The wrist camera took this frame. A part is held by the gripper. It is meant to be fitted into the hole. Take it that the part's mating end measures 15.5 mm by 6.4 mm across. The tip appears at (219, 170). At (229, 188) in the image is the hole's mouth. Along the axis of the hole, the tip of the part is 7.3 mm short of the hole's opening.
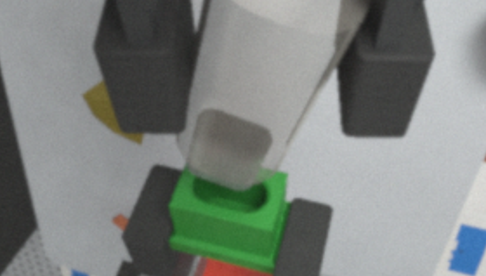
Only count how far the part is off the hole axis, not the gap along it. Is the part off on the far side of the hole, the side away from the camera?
Yes
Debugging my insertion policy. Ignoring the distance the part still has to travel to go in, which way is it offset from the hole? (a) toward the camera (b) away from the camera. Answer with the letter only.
b
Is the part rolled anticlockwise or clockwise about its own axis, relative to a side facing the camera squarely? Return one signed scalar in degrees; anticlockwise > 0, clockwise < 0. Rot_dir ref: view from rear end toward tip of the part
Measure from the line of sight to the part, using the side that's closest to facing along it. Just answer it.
0
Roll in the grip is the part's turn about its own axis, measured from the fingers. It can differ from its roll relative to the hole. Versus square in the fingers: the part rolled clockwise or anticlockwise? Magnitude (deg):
clockwise, 15°
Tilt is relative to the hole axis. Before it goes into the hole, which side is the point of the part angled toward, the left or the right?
It's angled toward the left.
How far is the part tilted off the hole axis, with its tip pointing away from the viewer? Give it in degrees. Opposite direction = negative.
5
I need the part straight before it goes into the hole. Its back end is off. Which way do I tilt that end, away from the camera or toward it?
Away from the camera.
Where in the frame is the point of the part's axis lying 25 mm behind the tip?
(241, 113)
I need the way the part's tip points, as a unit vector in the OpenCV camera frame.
[-0.24, 0.55, 0.80]
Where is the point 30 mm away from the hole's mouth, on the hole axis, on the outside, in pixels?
(223, 114)
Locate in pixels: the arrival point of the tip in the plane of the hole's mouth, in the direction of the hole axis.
(221, 186)
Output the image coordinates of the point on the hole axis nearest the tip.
(228, 172)
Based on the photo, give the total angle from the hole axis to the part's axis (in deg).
13°
